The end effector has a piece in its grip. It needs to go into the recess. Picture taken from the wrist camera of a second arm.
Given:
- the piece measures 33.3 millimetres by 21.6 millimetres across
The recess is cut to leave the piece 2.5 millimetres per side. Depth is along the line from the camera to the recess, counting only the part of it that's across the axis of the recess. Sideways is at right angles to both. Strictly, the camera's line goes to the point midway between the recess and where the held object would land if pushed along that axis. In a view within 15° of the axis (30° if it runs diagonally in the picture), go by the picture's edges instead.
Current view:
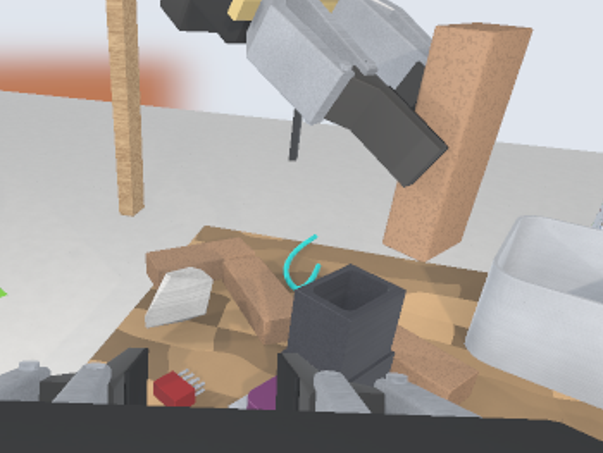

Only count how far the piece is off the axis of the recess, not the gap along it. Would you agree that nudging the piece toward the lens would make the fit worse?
Yes
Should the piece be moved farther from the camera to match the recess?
Yes
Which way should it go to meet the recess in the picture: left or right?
Left
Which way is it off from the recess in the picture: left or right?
Right
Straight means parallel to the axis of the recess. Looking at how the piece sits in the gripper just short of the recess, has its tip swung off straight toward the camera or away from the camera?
Its tip has swung 2° away from the camera.
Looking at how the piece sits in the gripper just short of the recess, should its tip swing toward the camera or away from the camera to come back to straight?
Its tip should swing 2° toward the camera.
